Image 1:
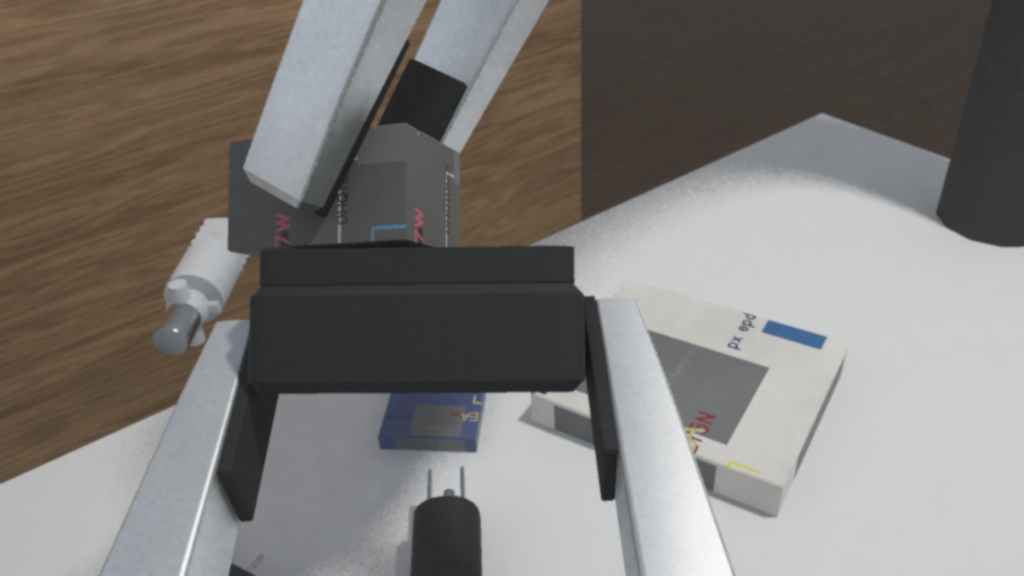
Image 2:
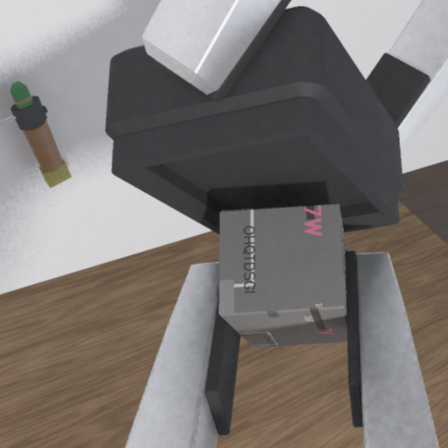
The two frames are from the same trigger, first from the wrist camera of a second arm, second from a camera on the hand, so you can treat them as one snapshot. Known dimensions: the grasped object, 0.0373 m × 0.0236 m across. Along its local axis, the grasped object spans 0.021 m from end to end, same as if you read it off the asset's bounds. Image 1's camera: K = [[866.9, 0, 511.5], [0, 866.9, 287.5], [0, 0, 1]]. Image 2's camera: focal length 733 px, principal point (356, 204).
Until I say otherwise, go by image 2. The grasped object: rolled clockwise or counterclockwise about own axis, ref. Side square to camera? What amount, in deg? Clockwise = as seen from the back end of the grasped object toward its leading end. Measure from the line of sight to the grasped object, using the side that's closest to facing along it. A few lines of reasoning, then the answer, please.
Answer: Across its leading end, its midline runs from (239, 238) to (342, 231)
Square to the camera, that would run from (238, 236) to (342, 233)
So it's rolled about 6° counterclockwise
Final answer: counterclockwise, 6°
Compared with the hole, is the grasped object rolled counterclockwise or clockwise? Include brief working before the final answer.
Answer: Across its leading end, its midline runs from (239, 238) to (342, 231)
Matched to the hole, that would run from (244, 242) to (339, 227)
So it's rolled about 17° clockwise
Final answer: clockwise
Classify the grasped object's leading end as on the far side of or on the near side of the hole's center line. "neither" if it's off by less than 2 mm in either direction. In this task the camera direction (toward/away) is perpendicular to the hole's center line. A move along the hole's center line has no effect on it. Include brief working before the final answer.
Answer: Image 2: leading end at (290, 235), hole at (272, 199)
Image 1: leading end at (346, 254), hole at (430, 261)
Let g be the gap along the axis, d the offset away from image 2's camera, and s the offset to the right in image 2
s ≈ 3.7 mm
In image 2 it looks 7.8 mm out along the axis: 0.93 g + 0.36 d = 7.8
In image 1 it looks -16.2 mm across the axis (right is positive): -0.85 d - 0.53 s = -16.2
Solving: g = 1.9 mm, d = 16.8 mm
Final answer: far side
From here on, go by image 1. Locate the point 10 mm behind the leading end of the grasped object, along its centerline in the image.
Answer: (347, 202)
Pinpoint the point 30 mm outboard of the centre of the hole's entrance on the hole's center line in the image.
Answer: (431, 105)
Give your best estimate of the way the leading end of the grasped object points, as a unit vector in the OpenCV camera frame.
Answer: [0.01, 1.00, -0.08]
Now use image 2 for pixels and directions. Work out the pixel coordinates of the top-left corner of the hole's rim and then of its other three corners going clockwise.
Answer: (138, 173), (301, 141), (379, 220), (251, 241)
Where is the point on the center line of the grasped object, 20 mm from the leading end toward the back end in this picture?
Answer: (293, 325)
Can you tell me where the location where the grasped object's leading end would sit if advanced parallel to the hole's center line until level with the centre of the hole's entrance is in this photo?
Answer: (290, 226)
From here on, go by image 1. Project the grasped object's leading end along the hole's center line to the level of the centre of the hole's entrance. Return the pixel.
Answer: (346, 264)
